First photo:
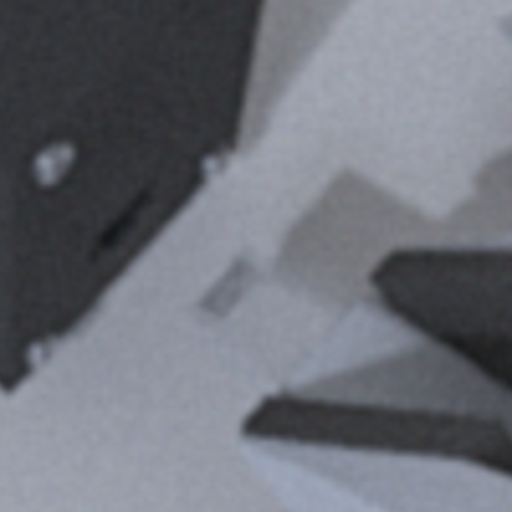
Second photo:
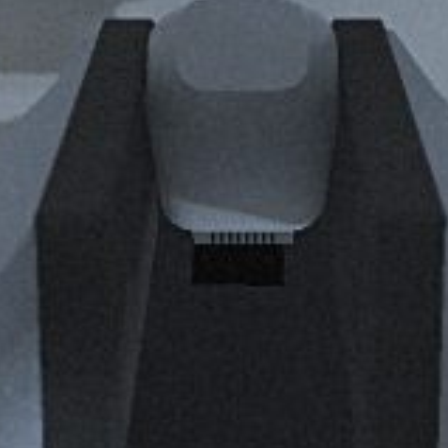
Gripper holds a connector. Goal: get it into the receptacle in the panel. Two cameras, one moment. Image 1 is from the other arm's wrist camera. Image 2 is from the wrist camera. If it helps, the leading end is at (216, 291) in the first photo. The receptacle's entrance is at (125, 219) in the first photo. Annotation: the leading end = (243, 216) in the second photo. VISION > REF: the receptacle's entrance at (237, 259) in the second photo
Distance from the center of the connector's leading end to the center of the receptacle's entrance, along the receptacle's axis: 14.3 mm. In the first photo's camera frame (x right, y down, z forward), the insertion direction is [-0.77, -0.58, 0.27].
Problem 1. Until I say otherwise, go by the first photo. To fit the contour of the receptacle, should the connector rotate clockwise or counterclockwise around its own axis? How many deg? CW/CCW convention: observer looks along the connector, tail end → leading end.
0 degrees
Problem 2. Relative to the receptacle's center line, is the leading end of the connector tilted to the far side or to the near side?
Far side
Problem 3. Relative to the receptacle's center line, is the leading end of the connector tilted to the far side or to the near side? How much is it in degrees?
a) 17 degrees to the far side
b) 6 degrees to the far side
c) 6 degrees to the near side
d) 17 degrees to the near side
b
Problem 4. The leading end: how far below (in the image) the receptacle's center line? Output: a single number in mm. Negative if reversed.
0
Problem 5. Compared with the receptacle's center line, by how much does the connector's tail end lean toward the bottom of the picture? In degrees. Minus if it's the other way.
-2
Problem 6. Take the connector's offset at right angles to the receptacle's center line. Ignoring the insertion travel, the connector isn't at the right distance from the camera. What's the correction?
Move it farther from the camera.
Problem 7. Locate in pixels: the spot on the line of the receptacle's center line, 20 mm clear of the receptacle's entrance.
(258, 320)
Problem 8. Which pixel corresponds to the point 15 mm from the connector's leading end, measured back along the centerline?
(319, 364)
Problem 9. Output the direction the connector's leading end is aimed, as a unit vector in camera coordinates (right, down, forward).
[-0.77, -0.52, 0.36]
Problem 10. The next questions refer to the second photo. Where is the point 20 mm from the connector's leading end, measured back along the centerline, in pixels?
(242, 150)
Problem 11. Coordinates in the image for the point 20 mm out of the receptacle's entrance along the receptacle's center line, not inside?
(236, 184)
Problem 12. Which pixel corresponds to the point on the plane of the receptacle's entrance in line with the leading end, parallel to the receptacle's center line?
(243, 267)
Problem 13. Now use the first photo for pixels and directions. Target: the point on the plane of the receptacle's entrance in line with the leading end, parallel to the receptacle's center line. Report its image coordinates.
(121, 219)
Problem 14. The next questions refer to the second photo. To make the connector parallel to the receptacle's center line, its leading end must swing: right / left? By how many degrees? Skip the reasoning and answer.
0 degrees
